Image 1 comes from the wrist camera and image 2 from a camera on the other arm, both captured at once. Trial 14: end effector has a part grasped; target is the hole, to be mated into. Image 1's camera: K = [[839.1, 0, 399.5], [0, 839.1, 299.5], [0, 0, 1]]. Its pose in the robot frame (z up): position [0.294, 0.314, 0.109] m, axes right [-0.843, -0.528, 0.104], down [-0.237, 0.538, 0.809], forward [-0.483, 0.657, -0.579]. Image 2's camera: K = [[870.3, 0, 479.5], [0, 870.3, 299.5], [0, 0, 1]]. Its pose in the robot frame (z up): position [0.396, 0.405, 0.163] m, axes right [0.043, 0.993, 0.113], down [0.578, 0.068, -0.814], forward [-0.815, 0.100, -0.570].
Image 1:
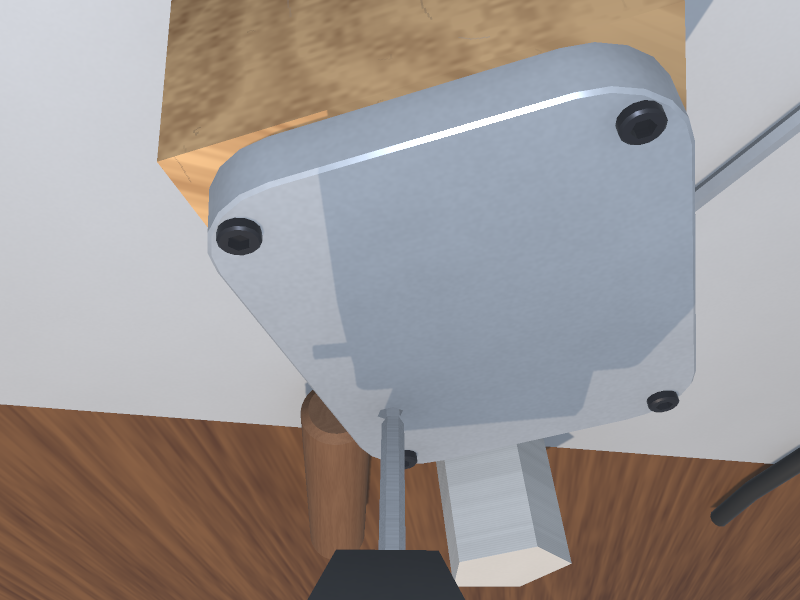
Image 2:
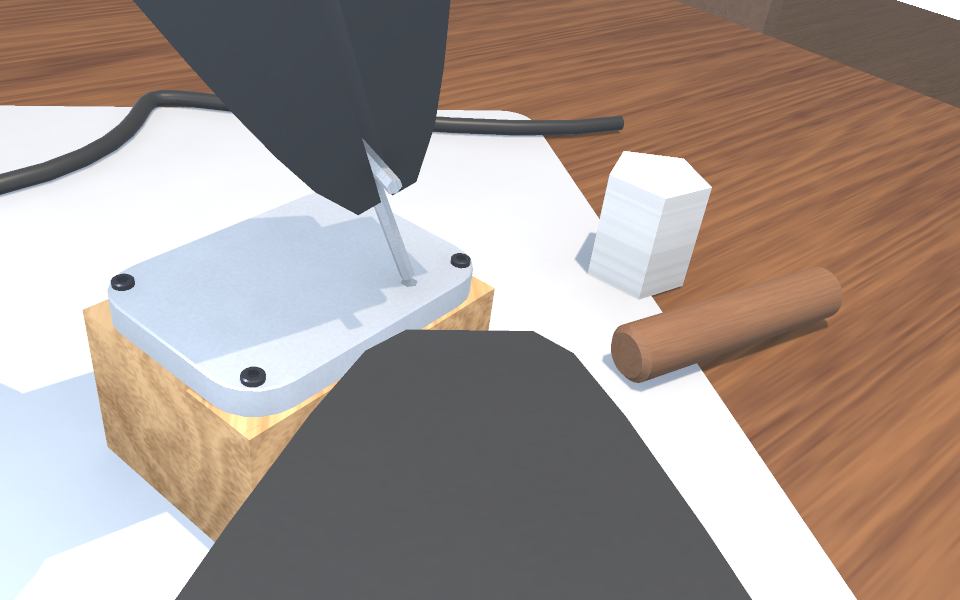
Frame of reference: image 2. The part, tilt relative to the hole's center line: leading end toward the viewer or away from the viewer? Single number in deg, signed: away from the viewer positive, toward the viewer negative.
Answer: +18
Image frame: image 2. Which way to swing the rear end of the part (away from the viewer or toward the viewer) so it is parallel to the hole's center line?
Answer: Away
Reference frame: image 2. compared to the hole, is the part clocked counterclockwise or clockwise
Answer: clockwise
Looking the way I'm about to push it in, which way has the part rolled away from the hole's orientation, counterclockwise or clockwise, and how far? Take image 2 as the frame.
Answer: Clockwise, 19°.
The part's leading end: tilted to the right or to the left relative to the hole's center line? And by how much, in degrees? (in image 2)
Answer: 16° right
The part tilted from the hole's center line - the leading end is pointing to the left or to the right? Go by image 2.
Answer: Right
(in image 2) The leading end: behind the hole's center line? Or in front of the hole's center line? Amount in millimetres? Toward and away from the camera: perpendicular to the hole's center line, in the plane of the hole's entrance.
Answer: 0 mm
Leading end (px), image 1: (392, 423)
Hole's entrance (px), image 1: (390, 413)
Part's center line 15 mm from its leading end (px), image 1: (392, 494)
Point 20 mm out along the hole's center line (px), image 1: (404, 541)
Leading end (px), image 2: (407, 275)
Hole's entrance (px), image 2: (409, 282)
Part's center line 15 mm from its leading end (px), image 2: (391, 232)
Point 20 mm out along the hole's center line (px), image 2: (415, 206)
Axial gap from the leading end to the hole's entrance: 2 mm
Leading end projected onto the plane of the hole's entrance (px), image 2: (407, 282)
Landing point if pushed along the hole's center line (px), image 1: (391, 411)
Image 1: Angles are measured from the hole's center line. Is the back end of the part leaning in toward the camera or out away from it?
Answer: toward
